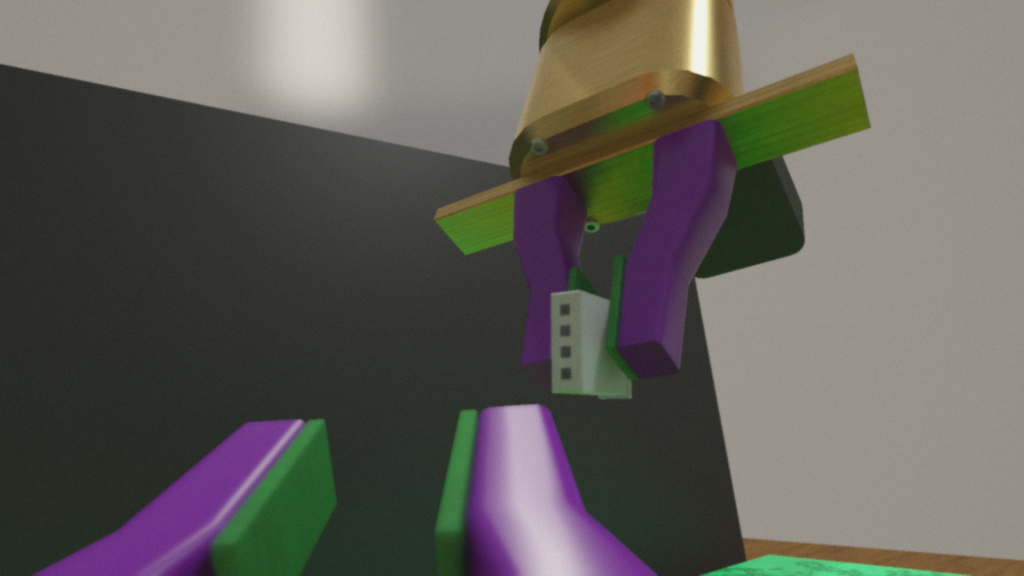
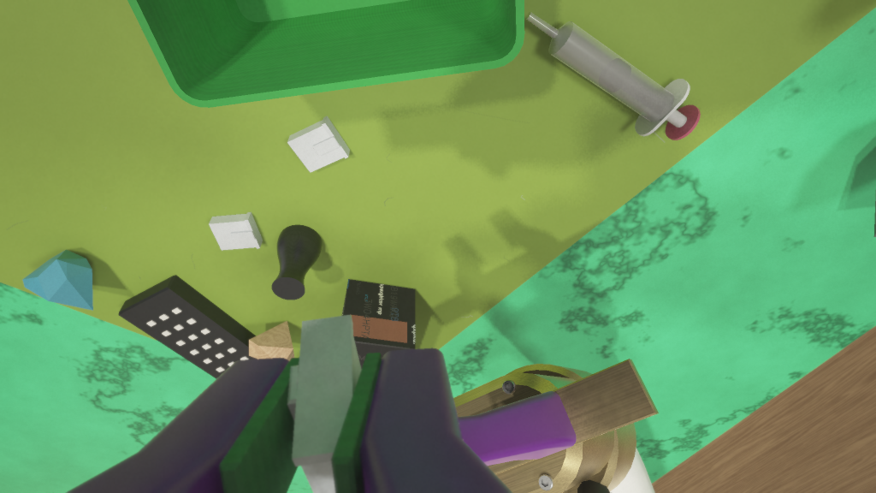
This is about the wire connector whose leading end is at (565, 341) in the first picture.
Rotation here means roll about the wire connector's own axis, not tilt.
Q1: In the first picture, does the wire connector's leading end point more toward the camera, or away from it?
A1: toward
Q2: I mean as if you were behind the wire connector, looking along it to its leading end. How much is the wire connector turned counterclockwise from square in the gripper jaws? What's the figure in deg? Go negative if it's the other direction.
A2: +6.4
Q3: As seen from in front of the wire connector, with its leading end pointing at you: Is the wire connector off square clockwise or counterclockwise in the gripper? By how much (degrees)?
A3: 6.4 deg clockwise
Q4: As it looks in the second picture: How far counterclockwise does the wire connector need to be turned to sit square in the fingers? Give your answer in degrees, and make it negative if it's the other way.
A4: -6.4
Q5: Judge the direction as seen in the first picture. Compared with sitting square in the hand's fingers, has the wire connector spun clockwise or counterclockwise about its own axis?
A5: clockwise
